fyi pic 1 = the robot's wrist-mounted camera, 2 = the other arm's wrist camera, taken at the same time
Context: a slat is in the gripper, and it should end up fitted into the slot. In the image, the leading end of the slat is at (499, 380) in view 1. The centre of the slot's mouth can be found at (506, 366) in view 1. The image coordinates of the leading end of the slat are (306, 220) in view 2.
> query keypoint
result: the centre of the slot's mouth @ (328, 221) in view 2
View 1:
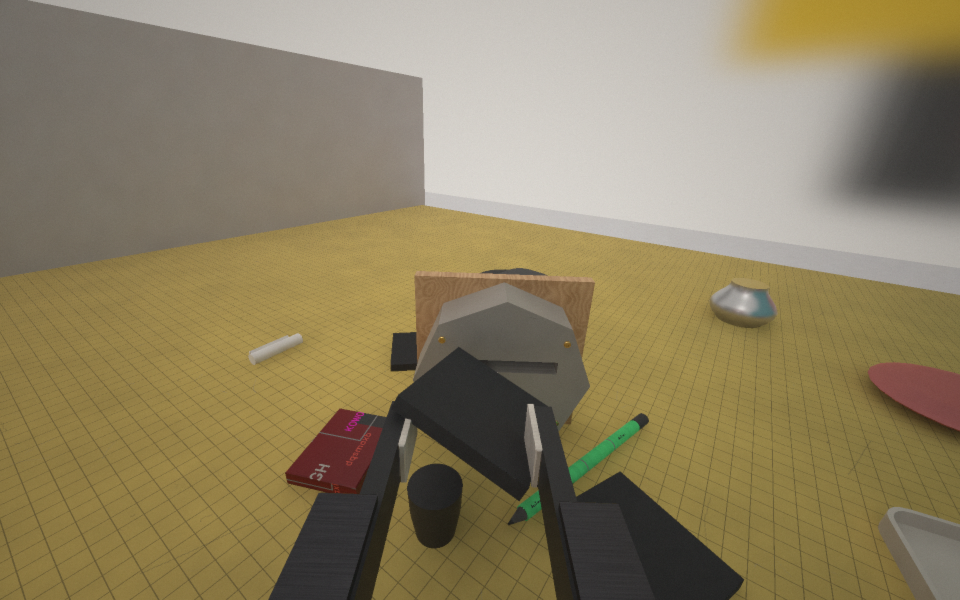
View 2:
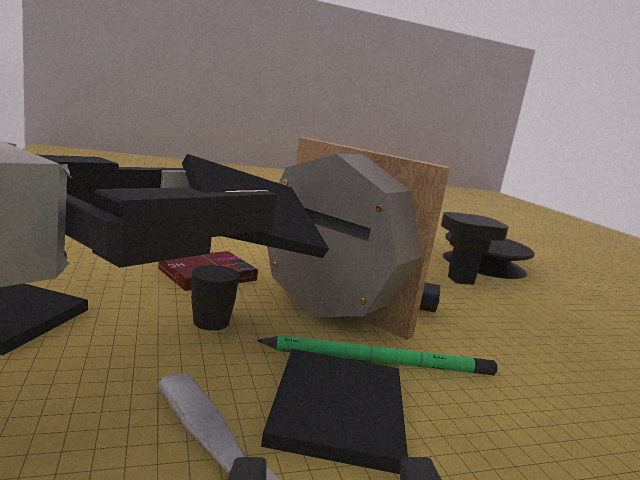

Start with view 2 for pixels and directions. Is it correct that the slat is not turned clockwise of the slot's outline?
No
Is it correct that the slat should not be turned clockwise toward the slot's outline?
Yes
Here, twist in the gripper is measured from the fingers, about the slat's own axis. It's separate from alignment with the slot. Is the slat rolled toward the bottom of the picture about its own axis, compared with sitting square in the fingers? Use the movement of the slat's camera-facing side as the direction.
Yes
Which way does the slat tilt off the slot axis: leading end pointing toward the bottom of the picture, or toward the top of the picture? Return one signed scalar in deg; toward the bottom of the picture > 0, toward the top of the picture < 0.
19
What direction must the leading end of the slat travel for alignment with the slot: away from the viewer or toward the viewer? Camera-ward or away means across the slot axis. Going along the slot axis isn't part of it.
Toward
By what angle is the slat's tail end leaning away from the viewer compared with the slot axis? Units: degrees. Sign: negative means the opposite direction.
10
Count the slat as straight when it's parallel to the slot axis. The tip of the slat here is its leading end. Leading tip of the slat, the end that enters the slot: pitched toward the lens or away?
Toward the lens
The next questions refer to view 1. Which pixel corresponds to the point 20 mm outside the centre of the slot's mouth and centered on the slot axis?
(508, 387)
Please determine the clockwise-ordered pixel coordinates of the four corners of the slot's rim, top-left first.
(456, 359), (558, 362), (556, 374), (455, 370)
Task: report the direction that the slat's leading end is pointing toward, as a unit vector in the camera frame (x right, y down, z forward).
[0.28, -0.15, 0.95]
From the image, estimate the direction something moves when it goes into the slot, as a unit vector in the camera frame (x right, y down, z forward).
[0.02, -0.41, 0.91]
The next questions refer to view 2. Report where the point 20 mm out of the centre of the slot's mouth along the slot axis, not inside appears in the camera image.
(308, 225)
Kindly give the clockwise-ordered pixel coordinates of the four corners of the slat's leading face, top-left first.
(292, 187), (329, 249), (322, 258), (286, 195)
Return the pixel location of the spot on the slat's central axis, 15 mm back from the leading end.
(286, 215)
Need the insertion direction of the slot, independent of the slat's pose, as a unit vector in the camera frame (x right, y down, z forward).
[0.61, -0.13, 0.78]
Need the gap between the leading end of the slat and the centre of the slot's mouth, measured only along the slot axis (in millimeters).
16.2
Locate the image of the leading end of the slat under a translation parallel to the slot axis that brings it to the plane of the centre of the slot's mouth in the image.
(322, 218)
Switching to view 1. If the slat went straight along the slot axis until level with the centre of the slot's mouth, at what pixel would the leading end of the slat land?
(498, 364)
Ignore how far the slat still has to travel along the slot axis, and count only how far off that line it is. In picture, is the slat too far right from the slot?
No
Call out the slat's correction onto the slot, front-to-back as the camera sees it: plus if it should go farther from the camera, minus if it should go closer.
+1.8 mm
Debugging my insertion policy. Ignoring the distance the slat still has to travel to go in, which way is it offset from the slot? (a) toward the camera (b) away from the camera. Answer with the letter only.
a
